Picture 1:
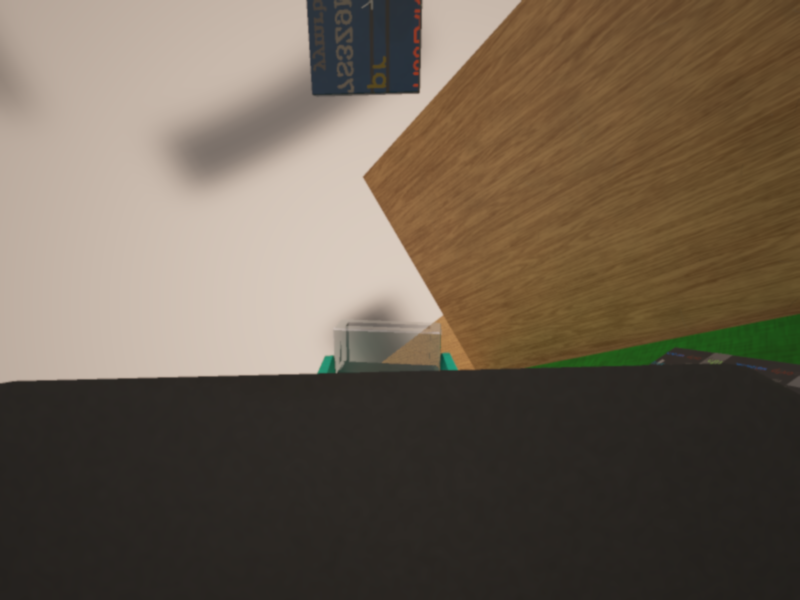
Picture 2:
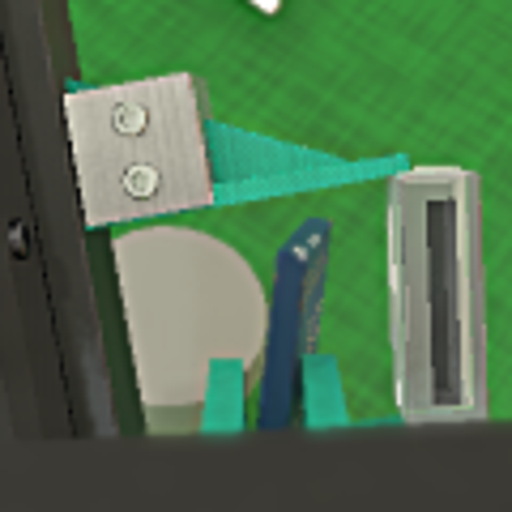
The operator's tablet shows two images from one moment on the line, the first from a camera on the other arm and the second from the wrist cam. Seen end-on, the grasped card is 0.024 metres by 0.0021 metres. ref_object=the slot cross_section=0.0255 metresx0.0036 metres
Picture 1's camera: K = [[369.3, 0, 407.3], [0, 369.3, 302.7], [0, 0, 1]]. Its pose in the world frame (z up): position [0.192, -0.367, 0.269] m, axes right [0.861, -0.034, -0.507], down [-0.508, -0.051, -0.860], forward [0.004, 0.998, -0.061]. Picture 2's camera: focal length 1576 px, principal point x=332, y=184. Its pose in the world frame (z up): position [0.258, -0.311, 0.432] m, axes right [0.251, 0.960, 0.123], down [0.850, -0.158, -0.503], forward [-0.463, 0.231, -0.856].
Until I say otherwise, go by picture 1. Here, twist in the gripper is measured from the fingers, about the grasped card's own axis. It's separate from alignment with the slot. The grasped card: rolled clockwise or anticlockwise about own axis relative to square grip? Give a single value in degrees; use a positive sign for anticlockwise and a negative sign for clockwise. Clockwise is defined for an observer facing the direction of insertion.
-9
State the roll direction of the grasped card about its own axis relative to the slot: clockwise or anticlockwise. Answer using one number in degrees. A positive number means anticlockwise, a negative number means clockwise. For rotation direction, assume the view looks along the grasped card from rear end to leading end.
-9
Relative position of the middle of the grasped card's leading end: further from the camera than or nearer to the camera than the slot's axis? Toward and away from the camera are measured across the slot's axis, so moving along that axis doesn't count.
nearer
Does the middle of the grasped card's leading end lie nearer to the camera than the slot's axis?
yes
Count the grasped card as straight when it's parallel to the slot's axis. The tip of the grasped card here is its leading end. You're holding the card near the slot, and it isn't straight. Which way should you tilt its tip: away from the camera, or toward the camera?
toward
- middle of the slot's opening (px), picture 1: x=388, y=325
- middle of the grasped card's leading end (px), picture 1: x=364, y=94
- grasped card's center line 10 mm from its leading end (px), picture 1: x=363, y=40
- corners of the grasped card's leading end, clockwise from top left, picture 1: x=312, y=95, x=417, y=91, x=420, y=93, x=316, y=96
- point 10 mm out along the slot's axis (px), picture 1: x=388, y=293
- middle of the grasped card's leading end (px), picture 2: x=304, y=356
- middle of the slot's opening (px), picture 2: x=444, y=302
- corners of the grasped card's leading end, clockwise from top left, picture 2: x=308, y=216, x=332, y=219, x=299, y=493, x=275, y=490
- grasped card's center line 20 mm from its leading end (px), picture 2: x=285, y=399
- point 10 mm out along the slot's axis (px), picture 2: x=454, y=312
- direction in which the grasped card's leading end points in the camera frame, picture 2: [0.05, -0.05, 1.00]
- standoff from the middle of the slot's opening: 58.2 mm
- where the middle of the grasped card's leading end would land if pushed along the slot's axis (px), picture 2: x=291, y=288
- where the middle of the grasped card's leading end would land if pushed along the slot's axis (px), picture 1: x=368, y=347
